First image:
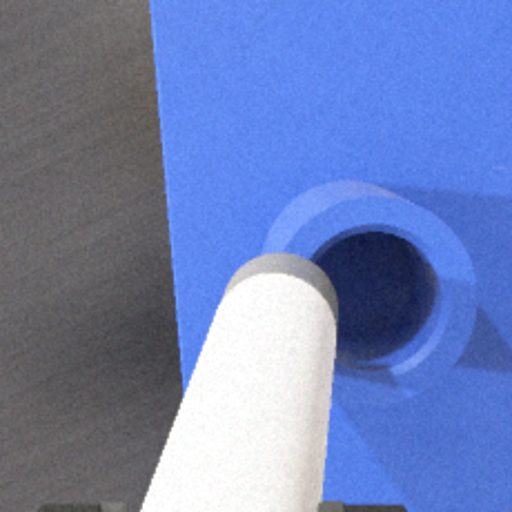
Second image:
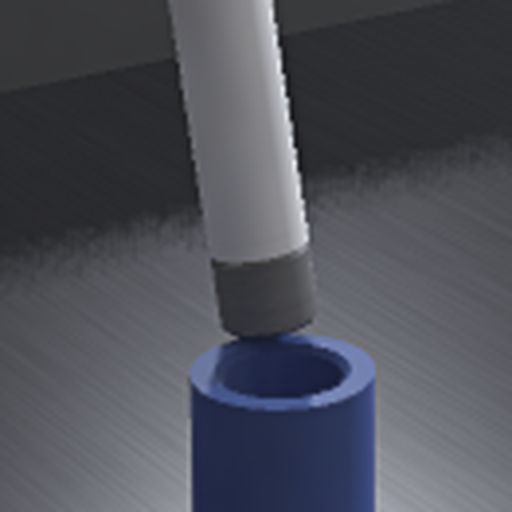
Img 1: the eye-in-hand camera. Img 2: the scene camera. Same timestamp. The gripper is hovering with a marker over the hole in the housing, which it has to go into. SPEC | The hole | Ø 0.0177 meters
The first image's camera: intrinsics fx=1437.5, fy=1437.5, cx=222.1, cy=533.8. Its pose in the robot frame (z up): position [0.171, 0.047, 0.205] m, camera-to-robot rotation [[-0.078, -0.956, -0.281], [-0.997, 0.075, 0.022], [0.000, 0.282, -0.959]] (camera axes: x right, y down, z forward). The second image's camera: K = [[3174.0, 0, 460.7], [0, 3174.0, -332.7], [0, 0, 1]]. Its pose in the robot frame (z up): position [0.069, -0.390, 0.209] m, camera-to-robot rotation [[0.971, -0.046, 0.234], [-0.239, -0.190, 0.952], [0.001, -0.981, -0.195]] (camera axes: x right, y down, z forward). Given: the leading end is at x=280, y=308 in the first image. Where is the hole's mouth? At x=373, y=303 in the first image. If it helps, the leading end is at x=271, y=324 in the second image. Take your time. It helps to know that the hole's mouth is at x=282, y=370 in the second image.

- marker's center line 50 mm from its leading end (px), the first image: x=248, y=447
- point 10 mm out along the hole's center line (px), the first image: x=381, y=313
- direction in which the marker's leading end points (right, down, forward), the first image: [0.10, -0.40, 0.91]
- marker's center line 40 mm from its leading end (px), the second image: x=229, y=59
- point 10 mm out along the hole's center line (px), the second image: x=281, y=304
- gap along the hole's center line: 2.1 mm
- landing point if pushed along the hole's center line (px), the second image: x=271, y=337
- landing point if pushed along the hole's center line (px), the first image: x=279, y=306

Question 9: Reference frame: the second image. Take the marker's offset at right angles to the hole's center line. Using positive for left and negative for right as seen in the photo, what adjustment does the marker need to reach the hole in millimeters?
-1.6 mm

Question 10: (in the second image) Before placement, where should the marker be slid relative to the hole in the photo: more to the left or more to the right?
It should be slid more to the right.

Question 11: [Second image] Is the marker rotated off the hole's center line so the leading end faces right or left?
right

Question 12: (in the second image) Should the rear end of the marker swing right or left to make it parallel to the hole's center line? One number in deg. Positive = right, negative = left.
8

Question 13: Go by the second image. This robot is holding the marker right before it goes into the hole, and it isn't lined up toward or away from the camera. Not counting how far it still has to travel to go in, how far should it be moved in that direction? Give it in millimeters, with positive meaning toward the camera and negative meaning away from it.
+11.7 mm

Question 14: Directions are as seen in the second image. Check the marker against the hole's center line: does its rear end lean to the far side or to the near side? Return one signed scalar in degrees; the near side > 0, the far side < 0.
-5

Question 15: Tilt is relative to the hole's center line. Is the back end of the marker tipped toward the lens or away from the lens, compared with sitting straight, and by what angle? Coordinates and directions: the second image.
Away from the lens, 5°
